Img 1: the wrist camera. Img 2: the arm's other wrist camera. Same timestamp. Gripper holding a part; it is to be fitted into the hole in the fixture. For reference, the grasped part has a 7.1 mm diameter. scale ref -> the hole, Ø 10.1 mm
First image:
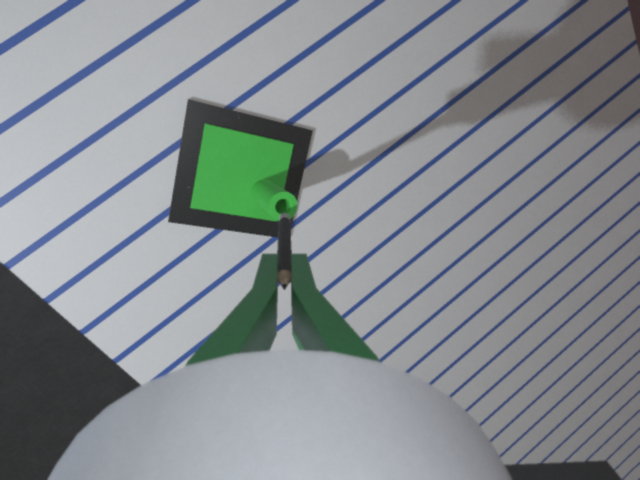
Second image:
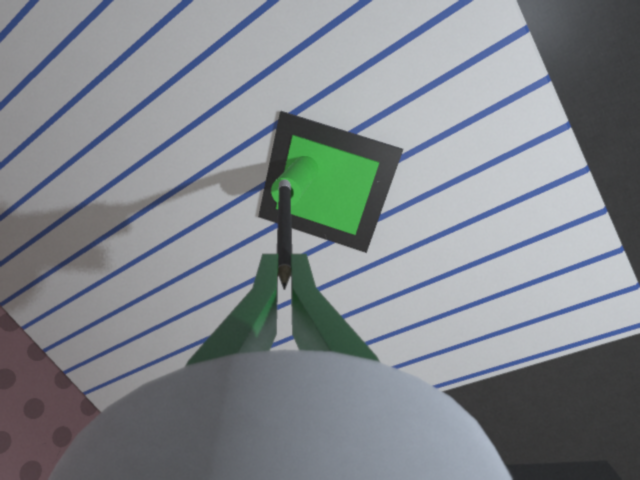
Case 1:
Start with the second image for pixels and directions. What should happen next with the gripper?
Swing the part's tail end 16° to the left, pivoting on its leading end. Move the part 6.6 mm toward the bottom of the picture. Then slide it straight in.
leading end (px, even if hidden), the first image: (284, 218)
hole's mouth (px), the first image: (283, 206)
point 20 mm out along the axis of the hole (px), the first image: (292, 213)
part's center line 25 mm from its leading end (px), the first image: (284, 228)
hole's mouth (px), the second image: (285, 192)
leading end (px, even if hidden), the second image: (284, 184)
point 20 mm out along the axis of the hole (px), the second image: (276, 203)
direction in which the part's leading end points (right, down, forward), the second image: [-0.07, -0.45, 0.89]
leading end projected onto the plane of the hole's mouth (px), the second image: (286, 182)
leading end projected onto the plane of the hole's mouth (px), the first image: (282, 216)
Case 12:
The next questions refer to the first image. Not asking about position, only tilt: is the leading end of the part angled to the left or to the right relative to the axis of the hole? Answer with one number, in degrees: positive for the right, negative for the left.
+16
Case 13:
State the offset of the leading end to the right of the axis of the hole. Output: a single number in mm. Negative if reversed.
-0.6
